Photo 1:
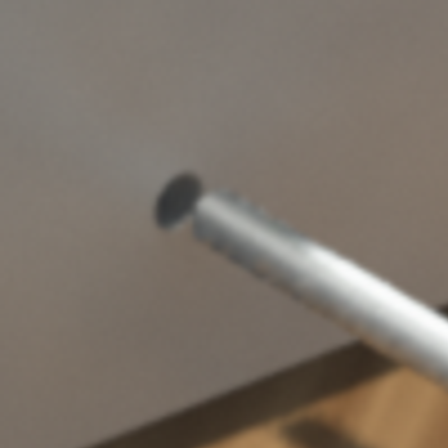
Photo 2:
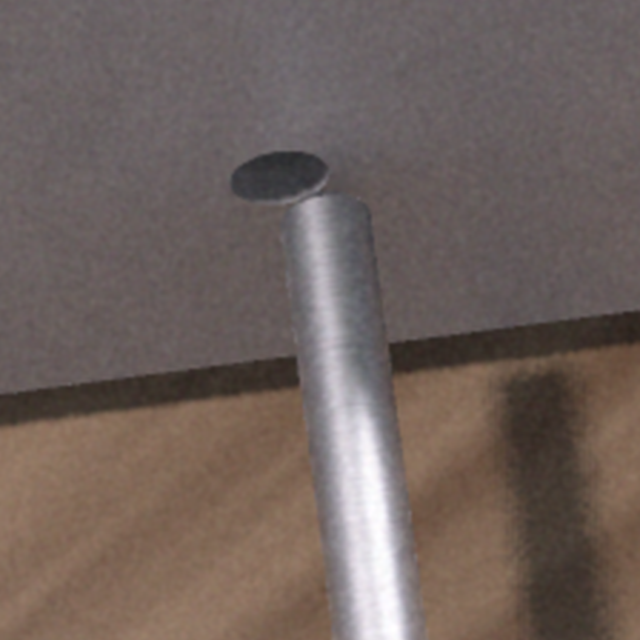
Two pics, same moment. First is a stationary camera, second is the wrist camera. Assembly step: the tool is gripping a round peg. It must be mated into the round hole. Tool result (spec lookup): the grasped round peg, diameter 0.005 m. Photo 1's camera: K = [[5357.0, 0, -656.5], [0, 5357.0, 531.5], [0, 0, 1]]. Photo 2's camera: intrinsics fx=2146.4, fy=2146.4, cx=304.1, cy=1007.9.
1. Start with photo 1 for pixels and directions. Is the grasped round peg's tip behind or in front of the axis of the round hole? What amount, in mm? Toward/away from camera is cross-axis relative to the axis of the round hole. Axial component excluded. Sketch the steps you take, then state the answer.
Photo 1: tip at (208, 212), round hole at (178, 201)
Photo 2: tip at (323, 207), round hole at (279, 178)
Let g be the gap along the axis, d the offset away from photo 1's camera, and s the offset downward in photo 1
s ≈ -0.5 mm
In photo 1 it looks 2.6 mm out along the axis: 0.77 g + 0.63 d = 2.6
In photo 2 it looks 2.2 mm across the axis (right is positive): 0.77 d - 0.64 s = 2.2
Solving: g = 1.4 mm, d = 2.4 mm
So: Behind, 2.4 mm
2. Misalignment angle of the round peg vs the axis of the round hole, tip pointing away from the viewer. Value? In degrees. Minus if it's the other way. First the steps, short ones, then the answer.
Tip at (208, 212)
20 mm back along its center line: (370, 310)
If it were straight, that would be at (369, 309)
The difference has a component of 0.8 px away from the viewer
At about 7.31 px/mm, that's 0.8 / 7.31 = 0.1 mm
Its tail end leans asin(0.1 / 20) = 0° that way
So: 0
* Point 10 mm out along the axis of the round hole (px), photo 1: (257, 249)
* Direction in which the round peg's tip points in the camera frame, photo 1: [-0.56, -0.45, 0.70]
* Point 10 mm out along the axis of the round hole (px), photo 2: (301, 350)
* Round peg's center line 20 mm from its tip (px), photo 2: (369, 553)
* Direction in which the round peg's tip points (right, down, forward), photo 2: [-0.12, -0.98, 0.14]
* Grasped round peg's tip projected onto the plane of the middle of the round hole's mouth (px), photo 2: (320, 183)
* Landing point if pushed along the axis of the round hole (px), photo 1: (197, 205)
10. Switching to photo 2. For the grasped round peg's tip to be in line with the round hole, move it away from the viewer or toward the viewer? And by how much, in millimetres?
Toward, 1.2 mm
